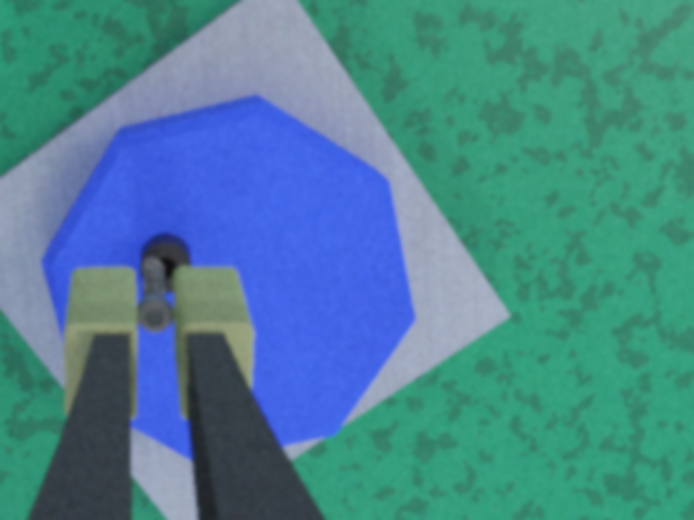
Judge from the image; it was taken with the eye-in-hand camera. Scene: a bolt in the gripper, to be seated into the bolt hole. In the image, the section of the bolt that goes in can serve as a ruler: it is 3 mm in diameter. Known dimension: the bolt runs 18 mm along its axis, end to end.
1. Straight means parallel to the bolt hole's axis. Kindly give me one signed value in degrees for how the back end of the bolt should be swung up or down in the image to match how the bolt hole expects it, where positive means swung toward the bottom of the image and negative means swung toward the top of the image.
-5.8°

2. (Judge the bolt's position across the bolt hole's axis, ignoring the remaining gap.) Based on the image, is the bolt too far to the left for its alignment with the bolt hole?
Yes

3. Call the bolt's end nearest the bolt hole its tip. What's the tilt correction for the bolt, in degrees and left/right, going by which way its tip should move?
2.1° right

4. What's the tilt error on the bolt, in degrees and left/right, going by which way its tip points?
2.1° left

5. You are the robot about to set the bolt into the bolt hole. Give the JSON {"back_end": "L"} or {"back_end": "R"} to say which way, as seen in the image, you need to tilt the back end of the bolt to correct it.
{"back_end": "L"}
